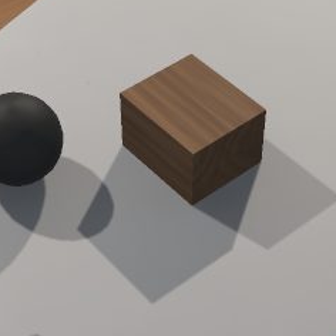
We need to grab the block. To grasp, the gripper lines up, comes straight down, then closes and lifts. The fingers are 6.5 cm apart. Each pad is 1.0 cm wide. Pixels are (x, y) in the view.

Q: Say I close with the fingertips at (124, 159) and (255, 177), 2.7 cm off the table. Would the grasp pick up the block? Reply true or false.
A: false
